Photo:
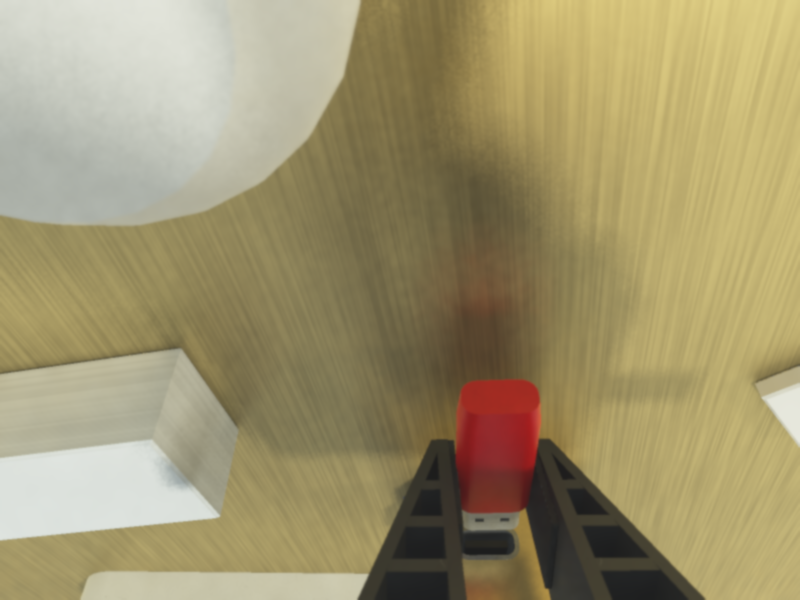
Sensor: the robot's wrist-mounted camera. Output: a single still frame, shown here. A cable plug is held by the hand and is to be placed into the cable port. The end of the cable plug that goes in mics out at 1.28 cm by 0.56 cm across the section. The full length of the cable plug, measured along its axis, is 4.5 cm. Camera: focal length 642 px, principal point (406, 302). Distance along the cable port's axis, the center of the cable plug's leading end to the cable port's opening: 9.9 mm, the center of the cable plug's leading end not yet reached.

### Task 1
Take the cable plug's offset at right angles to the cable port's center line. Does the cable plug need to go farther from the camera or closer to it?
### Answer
Closer to the camera, by 1.2 mm.
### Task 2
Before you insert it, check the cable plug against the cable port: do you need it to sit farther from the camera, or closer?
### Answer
Closer
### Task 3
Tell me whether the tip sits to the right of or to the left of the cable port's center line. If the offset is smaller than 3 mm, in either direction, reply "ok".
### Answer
ok
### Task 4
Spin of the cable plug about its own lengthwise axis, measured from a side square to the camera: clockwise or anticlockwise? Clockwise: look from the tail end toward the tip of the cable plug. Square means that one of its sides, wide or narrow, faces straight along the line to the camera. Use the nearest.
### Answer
Anticlockwise
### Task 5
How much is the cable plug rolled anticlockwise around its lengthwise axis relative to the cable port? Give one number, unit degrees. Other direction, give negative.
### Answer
0
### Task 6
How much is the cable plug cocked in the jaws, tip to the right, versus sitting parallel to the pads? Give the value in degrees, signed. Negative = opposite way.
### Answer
2
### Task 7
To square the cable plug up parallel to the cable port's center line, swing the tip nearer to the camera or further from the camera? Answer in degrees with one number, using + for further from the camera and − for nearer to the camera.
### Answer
2
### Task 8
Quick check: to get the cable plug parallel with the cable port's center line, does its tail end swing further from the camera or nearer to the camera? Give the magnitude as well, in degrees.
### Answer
Nearer, 2°
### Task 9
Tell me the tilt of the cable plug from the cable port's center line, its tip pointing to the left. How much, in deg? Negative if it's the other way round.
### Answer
-3
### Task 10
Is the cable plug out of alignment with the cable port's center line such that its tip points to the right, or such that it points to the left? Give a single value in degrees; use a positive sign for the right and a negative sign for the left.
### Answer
3
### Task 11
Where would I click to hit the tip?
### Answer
(490, 519)
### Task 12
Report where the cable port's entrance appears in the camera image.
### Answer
(486, 542)
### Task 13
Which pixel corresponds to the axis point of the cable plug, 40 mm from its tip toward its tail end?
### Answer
(498, 412)
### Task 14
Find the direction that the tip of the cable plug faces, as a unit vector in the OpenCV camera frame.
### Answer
[0.05, 0.73, 0.68]
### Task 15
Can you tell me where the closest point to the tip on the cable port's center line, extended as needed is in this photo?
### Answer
(490, 523)
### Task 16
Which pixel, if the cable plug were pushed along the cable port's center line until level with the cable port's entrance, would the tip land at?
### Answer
(486, 537)
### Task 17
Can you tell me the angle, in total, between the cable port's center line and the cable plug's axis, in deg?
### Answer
4°
